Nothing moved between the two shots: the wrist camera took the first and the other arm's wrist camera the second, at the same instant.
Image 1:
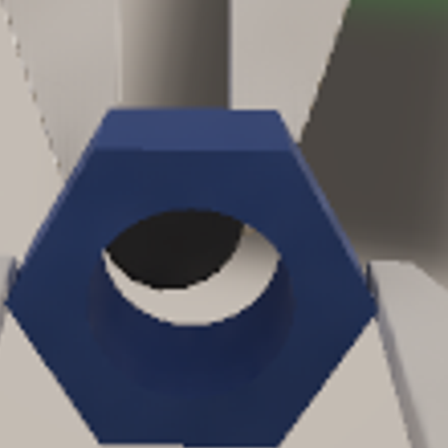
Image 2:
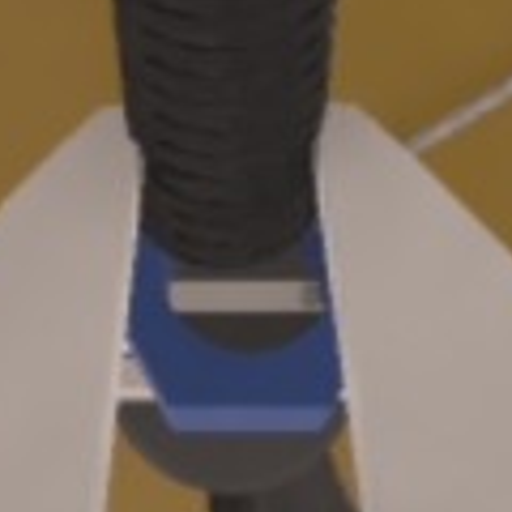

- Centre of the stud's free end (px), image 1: (170, 216)
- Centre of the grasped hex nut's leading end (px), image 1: (191, 243)
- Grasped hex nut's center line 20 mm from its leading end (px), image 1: (190, 305)
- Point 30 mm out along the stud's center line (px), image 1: (170, 222)
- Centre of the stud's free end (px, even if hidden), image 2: (227, 202)
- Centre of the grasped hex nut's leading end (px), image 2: (248, 265)
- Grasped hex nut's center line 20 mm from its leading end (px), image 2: (244, 302)
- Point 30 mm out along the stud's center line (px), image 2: (229, 331)
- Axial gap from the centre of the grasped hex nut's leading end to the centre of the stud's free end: 18.1 mm
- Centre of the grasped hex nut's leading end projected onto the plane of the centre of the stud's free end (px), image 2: (249, 182)
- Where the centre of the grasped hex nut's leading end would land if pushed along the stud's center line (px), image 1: (189, 237)

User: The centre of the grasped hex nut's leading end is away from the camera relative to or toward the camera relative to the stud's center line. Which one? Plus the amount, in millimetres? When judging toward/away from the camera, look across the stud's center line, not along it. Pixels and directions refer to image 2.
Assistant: Away, 3.4 mm

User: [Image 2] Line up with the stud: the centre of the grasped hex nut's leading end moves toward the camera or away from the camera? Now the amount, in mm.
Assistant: Toward, 3.4 mm

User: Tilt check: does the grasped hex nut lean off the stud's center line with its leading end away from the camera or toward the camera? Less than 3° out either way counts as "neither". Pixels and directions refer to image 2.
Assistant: Toward

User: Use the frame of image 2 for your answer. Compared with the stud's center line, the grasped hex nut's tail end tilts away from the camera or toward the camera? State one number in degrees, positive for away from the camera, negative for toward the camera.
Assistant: 18

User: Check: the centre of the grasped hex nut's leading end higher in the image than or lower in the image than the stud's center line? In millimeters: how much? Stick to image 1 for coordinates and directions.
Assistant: Lower, 3.4 mm

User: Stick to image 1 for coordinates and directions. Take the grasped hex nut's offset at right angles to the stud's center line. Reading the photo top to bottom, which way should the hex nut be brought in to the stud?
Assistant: Toward the top
